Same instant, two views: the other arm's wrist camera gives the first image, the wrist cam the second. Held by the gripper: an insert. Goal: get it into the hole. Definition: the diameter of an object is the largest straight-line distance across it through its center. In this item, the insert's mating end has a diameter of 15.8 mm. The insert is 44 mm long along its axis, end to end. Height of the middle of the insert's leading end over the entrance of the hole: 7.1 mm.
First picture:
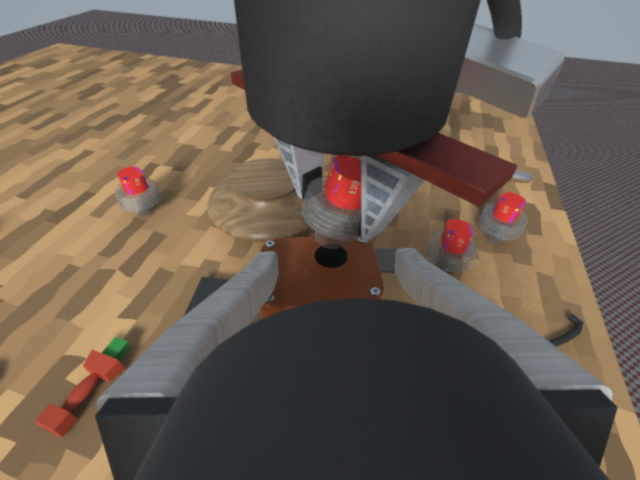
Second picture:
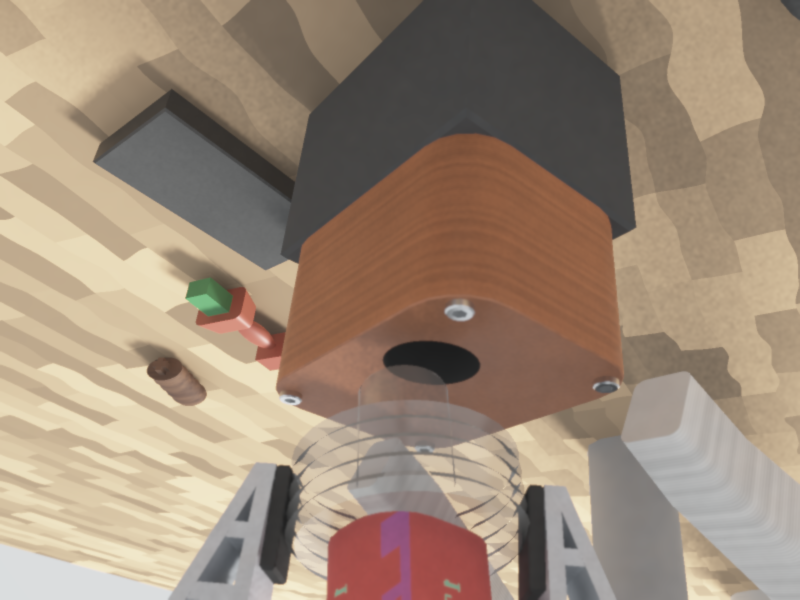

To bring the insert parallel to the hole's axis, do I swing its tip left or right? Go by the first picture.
Right
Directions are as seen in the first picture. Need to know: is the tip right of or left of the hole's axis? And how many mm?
Left, 2 mm
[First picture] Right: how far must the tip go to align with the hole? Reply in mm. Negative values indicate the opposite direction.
2
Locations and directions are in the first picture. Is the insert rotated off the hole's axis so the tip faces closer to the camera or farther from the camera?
Closer
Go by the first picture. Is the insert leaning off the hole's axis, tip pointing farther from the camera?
No
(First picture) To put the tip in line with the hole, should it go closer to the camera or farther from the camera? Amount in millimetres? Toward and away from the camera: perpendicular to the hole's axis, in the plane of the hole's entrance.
Closer, 5 mm
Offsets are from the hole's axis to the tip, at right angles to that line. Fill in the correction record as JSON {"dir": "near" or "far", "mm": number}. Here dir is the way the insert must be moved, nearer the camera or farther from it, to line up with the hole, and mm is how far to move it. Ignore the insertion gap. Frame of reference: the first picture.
{"dir": "near", "mm": 5}
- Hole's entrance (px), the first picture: [331, 255]
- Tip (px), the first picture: [328, 239]
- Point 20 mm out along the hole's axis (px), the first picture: [332, 227]
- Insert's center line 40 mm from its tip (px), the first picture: [351, 174]
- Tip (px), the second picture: [403, 391]
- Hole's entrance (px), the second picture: [431, 363]
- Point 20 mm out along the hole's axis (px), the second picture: [424, 469]
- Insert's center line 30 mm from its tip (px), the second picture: [408, 555]
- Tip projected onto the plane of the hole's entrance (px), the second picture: [406, 356]
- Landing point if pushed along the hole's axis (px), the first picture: [328, 248]
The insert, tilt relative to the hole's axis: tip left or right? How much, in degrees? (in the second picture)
Left, 5.8°
